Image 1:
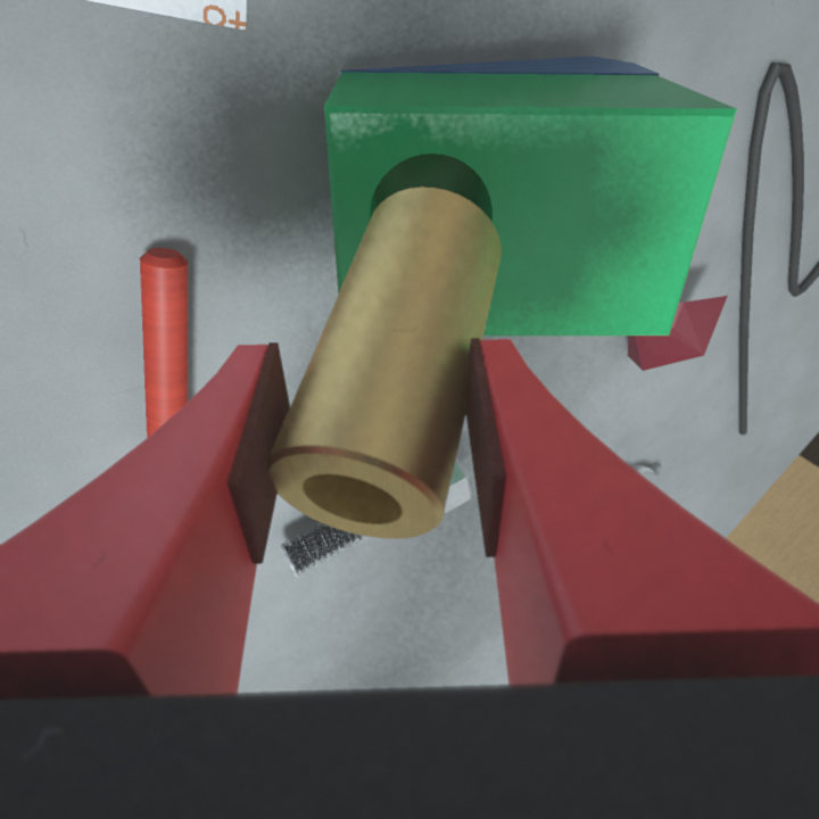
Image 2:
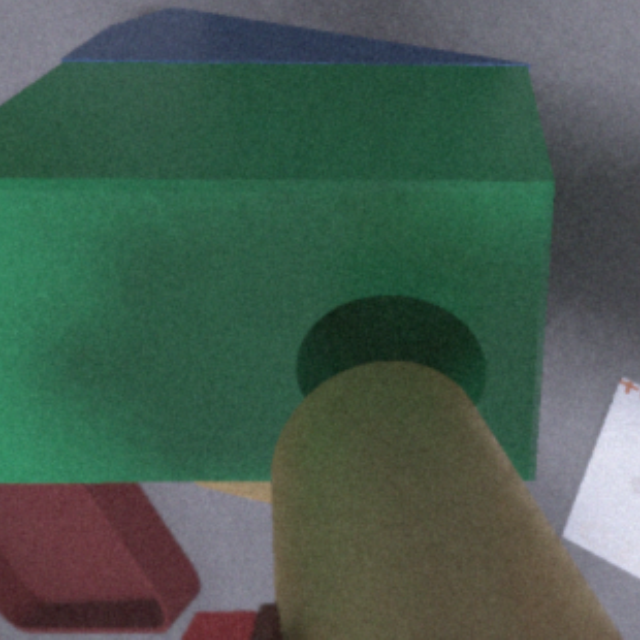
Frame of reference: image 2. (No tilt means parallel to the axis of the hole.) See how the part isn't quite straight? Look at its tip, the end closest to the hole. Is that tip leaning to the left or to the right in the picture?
Left
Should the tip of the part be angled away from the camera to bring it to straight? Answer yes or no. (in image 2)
no
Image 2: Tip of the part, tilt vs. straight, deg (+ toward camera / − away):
-20°
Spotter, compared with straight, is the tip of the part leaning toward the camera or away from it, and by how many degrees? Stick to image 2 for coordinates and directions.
Away from the camera, 20°
